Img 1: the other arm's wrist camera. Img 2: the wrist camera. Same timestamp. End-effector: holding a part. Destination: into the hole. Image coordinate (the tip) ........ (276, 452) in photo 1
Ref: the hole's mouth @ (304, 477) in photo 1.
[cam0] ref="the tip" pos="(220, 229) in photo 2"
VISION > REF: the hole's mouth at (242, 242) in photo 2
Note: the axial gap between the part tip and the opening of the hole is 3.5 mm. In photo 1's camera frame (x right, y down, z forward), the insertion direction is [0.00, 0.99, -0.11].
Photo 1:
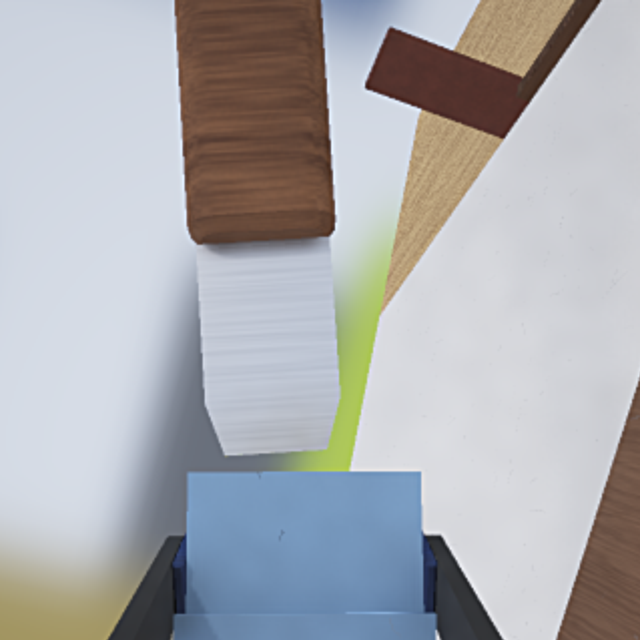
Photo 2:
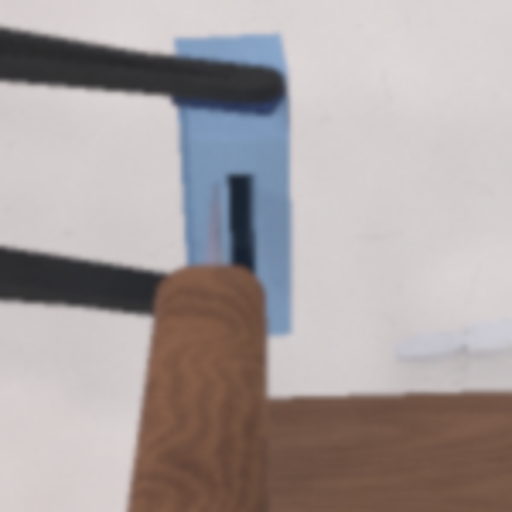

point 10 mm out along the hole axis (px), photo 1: (304, 414)
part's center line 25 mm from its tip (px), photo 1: (266, 291)
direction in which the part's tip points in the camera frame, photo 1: [0.06, 1.00, -0.05]
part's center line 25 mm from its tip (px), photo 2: (215, 308)
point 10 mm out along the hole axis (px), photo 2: (246, 275)
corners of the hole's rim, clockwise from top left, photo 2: (227, 174), (253, 173), (257, 307), (232, 308)
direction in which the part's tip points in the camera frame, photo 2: [0.03, -0.47, 0.88]
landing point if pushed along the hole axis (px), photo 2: (219, 219)
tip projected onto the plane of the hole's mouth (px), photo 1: (276, 475)
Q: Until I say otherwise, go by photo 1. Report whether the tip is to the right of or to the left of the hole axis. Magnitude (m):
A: left, 0.0044 m
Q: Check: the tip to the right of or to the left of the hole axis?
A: left
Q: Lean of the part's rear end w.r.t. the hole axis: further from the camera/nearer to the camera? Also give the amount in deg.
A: nearer, 4 deg
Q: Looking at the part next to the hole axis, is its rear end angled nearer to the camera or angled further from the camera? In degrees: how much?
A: nearer, 4 deg
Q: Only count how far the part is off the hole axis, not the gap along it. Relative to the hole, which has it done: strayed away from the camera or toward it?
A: toward
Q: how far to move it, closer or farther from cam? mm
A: farther, 3.4 mm
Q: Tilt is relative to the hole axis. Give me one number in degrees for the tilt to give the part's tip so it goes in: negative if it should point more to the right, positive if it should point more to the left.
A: +3°
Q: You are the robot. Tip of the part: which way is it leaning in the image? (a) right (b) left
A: a
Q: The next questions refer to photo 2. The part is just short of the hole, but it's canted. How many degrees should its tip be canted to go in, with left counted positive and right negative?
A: +3°
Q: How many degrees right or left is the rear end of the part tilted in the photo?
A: 3° left.
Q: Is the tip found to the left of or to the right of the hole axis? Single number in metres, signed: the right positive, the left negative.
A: -0.0032
